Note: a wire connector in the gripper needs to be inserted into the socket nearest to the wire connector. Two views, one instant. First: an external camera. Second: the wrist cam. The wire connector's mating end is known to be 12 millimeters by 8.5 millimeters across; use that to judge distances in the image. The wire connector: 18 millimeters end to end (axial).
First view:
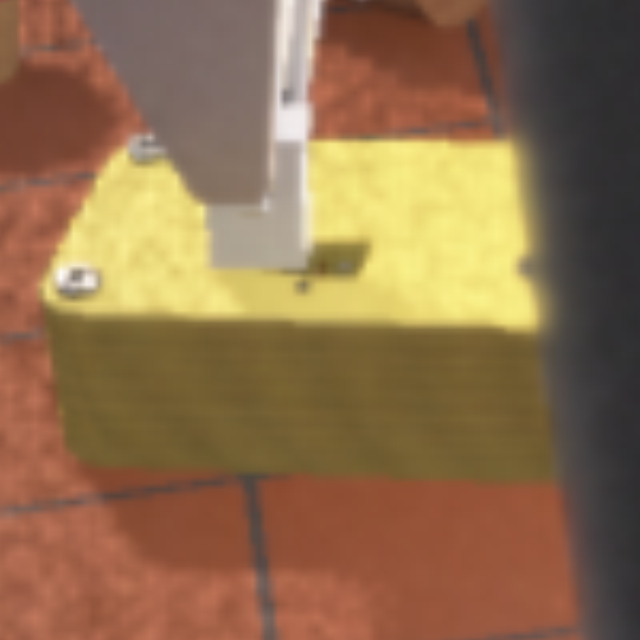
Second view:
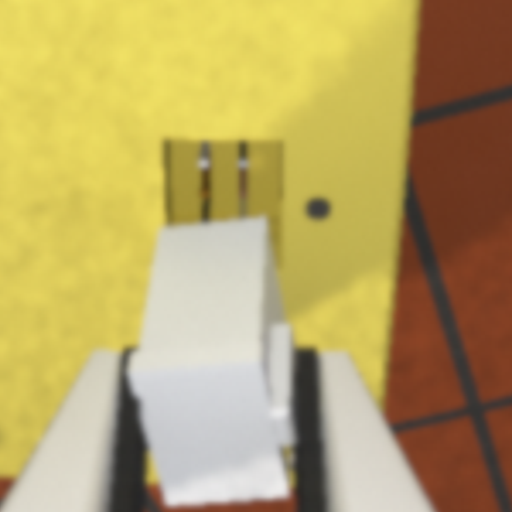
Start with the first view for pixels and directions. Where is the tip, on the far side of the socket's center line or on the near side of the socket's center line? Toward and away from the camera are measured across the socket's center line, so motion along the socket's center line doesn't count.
Far side
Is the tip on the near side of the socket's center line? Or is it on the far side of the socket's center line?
Far side
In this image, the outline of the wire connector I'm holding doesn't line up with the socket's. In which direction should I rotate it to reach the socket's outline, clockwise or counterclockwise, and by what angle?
Clockwise, 9°.
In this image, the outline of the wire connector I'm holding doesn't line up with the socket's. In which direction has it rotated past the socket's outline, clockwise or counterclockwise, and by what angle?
Counterclockwise, 9°.
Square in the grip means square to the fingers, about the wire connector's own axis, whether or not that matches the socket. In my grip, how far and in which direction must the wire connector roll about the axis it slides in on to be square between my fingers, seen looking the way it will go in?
9° clockwise
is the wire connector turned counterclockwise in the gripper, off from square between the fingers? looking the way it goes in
yes
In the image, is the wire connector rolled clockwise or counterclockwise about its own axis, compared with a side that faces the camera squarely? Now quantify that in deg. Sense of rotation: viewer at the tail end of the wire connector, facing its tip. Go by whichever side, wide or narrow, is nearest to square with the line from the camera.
Can't tell exactly from this view: somewhere between 20° clockwise and 11° counterclockwise. I'd look again from closer, or from another side.
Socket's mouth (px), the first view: [317, 257]
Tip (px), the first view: [261, 253]
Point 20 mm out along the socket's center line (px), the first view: [299, 116]
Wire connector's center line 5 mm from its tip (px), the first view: [258, 218]
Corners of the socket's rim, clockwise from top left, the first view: [276, 237], [375, 240], [359, 278], [259, 275]
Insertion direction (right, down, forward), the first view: [0.08, 0.85, 0.51]
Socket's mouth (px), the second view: [223, 206]
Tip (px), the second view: [225, 280]
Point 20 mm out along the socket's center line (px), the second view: [214, 388]
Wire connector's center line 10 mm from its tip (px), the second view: [218, 361]
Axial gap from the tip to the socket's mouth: 0.05 cm
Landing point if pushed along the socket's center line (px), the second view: [225, 276]
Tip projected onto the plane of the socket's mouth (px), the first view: [261, 256]
